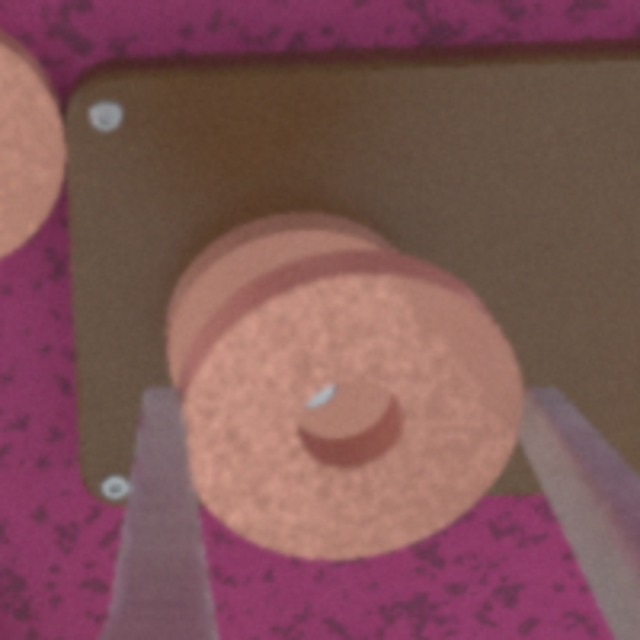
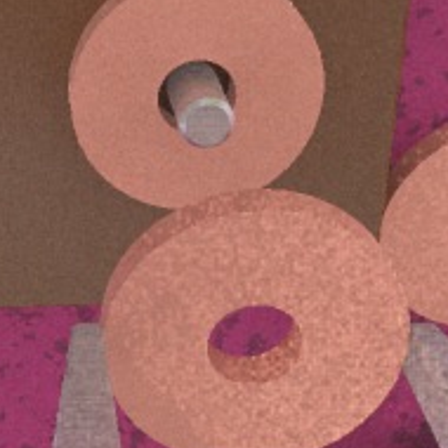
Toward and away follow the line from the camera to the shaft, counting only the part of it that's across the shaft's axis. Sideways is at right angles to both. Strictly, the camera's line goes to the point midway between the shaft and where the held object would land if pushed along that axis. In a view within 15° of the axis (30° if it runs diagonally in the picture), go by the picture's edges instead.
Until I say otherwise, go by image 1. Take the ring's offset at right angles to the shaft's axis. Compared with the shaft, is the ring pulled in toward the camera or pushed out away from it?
Pulled in
